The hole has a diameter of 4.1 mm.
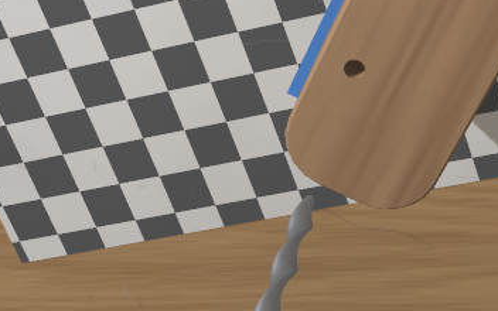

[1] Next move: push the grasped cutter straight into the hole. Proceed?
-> Yes. It's lined up and straight, so guide it straight in.

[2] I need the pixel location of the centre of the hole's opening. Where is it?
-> (354, 69)

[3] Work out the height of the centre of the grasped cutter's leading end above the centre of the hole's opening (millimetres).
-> 40 mm

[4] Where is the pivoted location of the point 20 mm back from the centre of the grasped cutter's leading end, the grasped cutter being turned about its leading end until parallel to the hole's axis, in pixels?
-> (272, 301)

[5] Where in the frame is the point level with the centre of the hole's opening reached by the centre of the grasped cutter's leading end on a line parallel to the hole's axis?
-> (357, 69)
